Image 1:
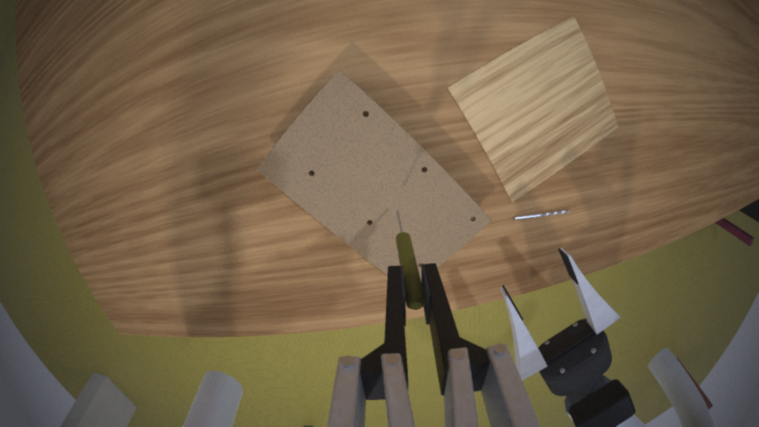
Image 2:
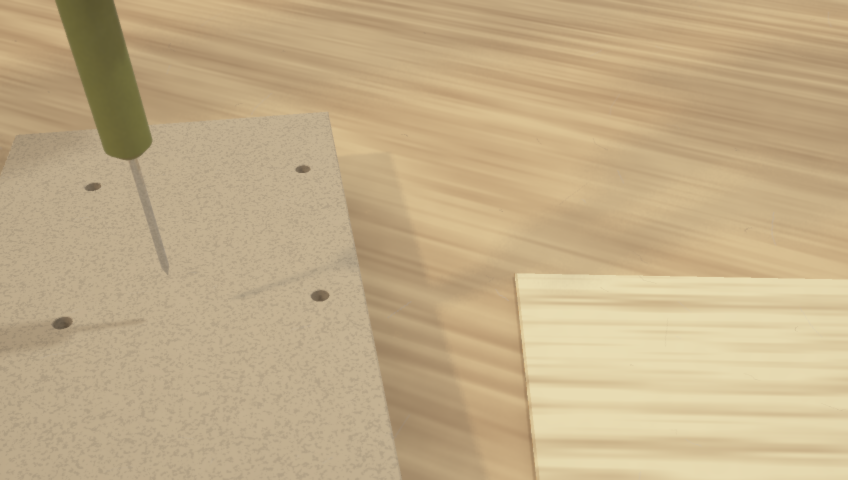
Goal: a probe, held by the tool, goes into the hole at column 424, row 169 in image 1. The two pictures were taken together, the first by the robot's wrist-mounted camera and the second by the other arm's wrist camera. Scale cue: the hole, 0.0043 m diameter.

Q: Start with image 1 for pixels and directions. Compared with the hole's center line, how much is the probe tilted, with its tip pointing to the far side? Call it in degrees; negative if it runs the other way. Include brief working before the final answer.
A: If it were straight, the probe would be seen about 24° from end-on
It's seen about 30° from end-on
Its tail end leans 30 - 24 = 6° to the far side, so its tip points to the near side
=> -6

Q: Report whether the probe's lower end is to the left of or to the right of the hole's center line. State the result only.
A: Left

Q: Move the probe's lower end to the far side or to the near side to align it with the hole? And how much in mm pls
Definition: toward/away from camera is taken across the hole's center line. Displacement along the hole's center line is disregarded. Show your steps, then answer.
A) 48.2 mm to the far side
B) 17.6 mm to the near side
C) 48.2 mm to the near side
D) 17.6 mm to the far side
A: Image 1: tip at [397, 210], hole at [424, 169]
Image 2: tip at [167, 274], hole at [320, 295]
Let g be the gap along the axis, d the offset away from image 1's camera, and s the offset to the right in image 1
s ≈ -27.9 mm
In image 1 it looks 15.2 mm out along the axis: 0.32 g + 0.93 d + 0.19 s = 15.2
In image 2 it looks 7.2 mm out along the axis: 0.78 g - 0.57 d - 0.26 s = 7.2
Solving: g = 12.8 mm, d = 17.6 mm
=> B
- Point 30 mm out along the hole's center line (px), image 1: [431, 182]
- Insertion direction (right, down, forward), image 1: [-0.04, -0.40, 0.92]
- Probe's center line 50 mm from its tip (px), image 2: [107, 76]
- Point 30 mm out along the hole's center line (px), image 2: [311, 187]
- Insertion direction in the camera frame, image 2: [-0.01, 0.81, 0.58]
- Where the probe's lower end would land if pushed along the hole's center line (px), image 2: [176, 319]
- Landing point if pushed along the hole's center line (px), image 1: [396, 203]

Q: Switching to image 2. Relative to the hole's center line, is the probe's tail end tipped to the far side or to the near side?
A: Near side

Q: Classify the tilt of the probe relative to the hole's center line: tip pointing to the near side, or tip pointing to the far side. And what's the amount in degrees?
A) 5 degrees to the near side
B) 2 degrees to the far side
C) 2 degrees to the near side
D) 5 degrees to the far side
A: D
